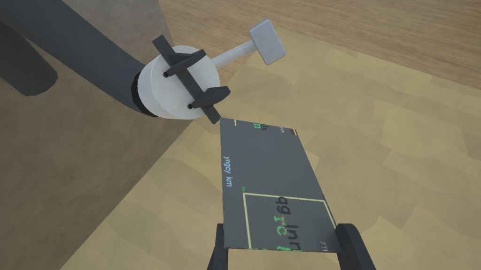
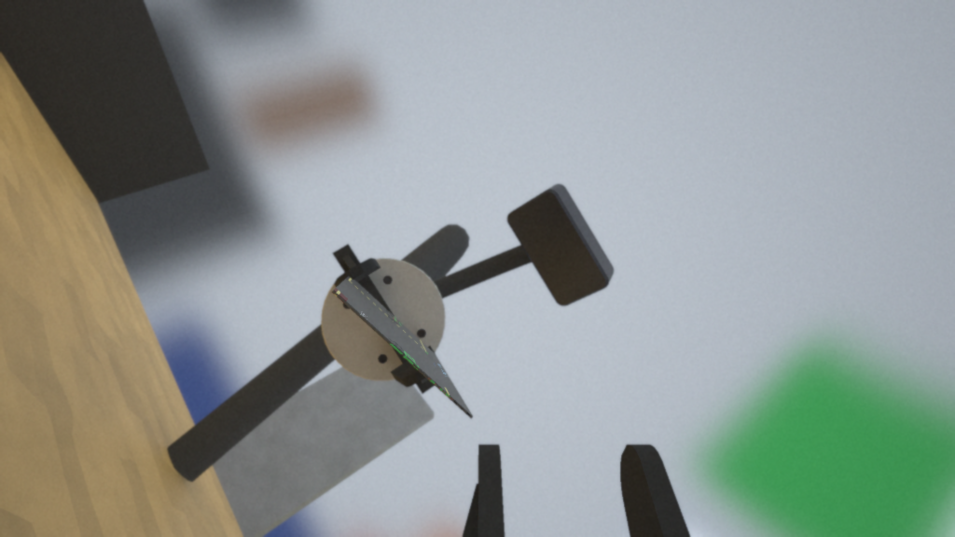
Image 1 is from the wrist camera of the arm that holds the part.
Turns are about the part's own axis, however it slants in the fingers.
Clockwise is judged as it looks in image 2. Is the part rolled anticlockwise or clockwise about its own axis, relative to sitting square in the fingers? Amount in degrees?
14° anticlockwise

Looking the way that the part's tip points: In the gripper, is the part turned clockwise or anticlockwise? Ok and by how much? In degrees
14° clockwise

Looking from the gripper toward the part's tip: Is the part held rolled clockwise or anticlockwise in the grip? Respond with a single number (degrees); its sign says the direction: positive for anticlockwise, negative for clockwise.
-14
